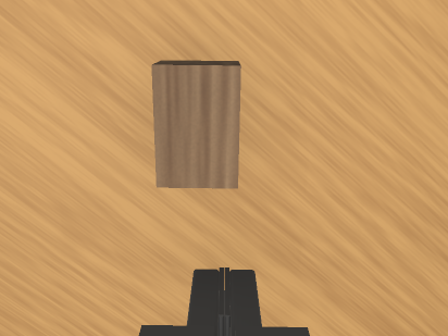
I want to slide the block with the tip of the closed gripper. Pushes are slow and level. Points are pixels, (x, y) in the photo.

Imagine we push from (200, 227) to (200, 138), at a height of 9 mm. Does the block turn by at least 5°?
No.
